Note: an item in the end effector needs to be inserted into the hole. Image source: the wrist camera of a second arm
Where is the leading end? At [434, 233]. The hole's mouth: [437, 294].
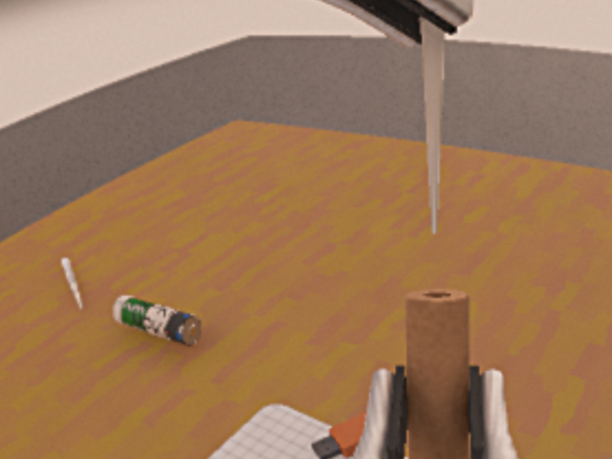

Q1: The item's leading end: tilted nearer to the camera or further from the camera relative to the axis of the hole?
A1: nearer
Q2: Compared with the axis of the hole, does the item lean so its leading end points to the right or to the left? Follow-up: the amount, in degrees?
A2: 0°
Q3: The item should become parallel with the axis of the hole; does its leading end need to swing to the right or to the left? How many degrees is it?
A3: 0°
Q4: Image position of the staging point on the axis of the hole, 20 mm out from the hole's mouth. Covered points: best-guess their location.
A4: [436, 199]
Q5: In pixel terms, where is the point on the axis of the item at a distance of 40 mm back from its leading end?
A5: [433, 43]
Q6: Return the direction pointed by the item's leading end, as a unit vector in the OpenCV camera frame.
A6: [0.01, 1.00, -0.07]
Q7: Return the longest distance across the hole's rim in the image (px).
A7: 28 px
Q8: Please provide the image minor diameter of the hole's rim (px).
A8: 5 px
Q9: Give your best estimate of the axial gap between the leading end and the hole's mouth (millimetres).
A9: 13.7 mm
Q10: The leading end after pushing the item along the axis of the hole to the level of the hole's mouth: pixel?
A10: [434, 301]
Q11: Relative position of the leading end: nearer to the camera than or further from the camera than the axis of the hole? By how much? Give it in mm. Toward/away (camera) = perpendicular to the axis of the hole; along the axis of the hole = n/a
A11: Hard to tell from this view: probably between 9.0 mm nearer and 2.0 mm further. A closer look or another angle would help.
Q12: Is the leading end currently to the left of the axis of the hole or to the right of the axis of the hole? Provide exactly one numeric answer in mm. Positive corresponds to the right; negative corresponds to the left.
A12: -0.5
